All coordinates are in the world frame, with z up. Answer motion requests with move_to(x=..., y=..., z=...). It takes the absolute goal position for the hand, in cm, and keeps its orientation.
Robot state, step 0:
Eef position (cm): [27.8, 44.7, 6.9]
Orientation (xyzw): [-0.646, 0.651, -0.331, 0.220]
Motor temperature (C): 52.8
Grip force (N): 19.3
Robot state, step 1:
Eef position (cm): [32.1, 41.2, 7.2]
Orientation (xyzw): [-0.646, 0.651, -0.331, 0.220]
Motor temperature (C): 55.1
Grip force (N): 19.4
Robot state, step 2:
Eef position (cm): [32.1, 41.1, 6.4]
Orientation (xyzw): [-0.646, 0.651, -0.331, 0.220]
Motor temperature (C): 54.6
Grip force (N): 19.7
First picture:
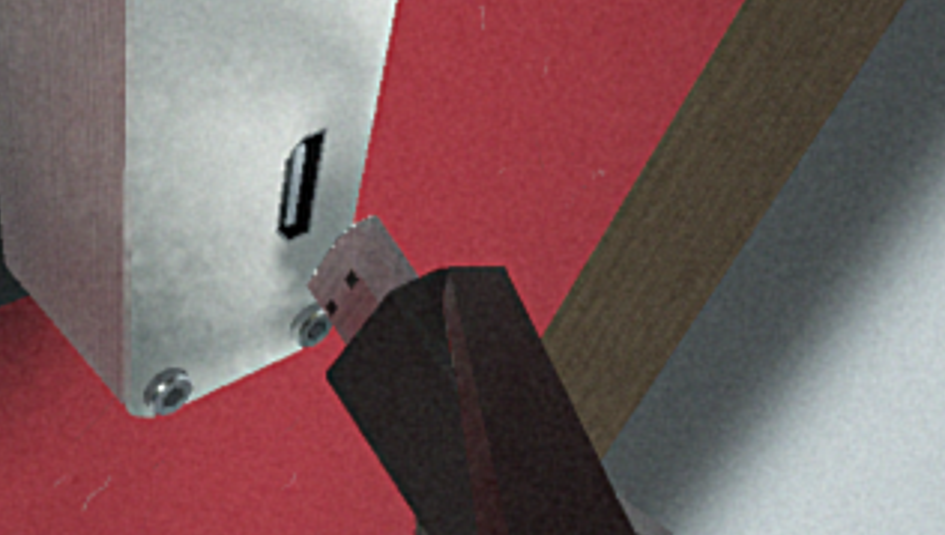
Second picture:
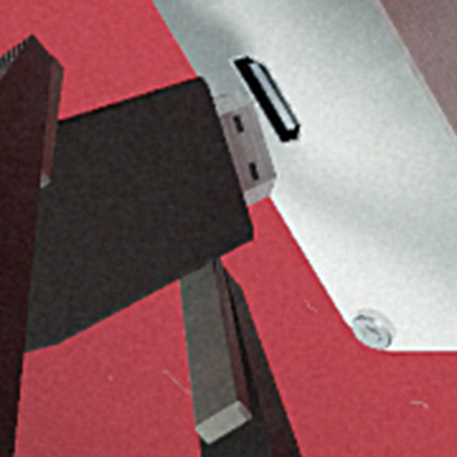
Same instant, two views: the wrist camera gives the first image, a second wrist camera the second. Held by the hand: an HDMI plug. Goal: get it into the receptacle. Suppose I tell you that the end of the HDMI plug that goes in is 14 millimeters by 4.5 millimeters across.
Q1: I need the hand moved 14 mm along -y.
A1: move_to(x=32.1, y=39.7, z=6.4)
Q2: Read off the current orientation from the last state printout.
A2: [-0.646, 0.651, -0.331, 0.220]
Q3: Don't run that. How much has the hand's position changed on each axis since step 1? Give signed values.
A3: [0.0, -0.1, -0.8]
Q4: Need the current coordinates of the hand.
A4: [32.1, 41.1, 6.4]
